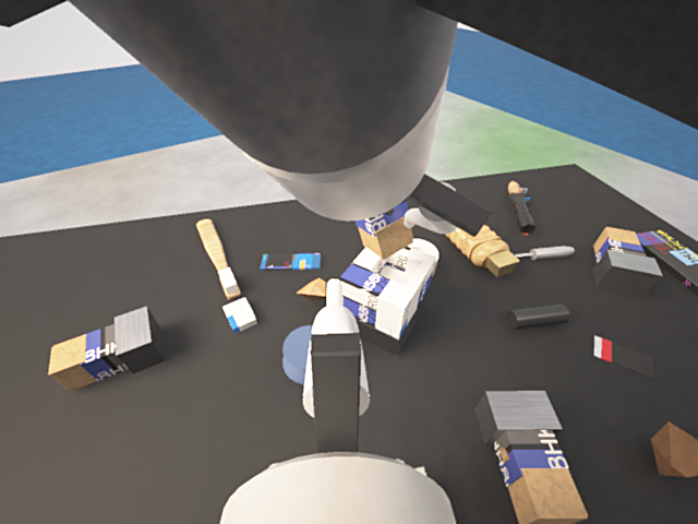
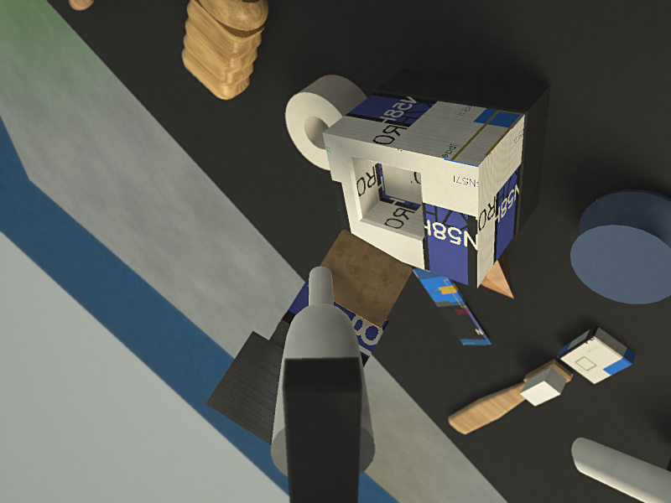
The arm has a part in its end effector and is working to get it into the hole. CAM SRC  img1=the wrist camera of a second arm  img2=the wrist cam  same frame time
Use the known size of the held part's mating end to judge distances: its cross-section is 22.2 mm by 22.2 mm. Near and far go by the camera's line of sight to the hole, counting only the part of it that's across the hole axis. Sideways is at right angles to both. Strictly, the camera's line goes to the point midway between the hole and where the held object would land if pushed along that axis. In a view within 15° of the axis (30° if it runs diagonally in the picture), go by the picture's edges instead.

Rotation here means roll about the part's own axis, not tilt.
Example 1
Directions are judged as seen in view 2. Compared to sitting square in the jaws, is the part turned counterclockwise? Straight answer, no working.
no
